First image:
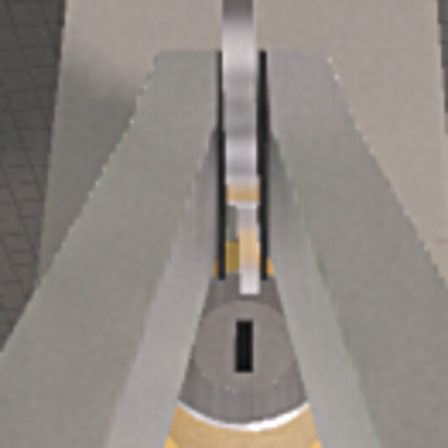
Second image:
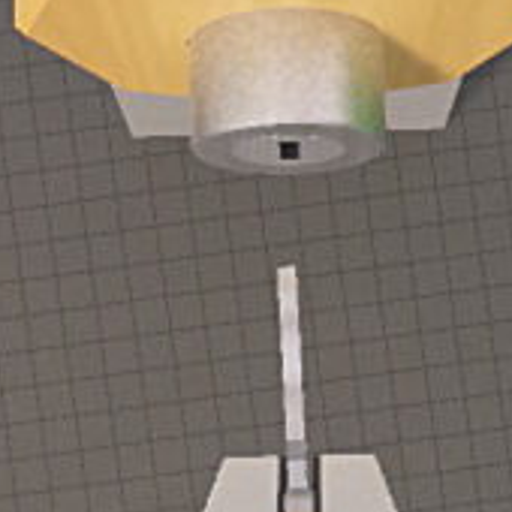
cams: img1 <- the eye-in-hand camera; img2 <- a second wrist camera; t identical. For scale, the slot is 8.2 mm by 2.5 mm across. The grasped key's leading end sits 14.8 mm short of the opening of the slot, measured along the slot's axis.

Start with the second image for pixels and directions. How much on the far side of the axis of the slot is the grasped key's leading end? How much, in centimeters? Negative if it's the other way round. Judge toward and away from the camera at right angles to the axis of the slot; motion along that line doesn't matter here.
0.00
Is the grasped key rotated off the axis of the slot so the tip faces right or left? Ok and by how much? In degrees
1 deg left
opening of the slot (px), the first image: (244, 345)
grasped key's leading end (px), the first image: (250, 286)
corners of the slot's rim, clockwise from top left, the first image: (235, 319), (253, 319), (253, 372), (234, 372)
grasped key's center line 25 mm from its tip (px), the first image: (245, 165)
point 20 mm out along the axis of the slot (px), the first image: (244, 264)
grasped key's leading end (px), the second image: (286, 268)
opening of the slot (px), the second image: (289, 150)
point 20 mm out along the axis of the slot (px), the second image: (293, 310)
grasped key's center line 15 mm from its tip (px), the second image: (293, 388)
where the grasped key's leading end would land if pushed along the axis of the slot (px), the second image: (283, 150)
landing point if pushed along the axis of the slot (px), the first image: (249, 345)
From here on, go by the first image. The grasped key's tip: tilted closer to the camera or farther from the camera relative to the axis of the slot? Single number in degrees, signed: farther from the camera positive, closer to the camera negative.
-1
